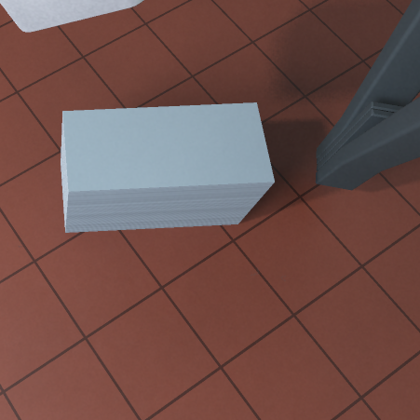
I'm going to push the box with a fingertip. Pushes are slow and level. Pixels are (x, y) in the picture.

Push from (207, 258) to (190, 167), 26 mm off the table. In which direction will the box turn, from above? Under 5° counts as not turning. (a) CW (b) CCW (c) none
b
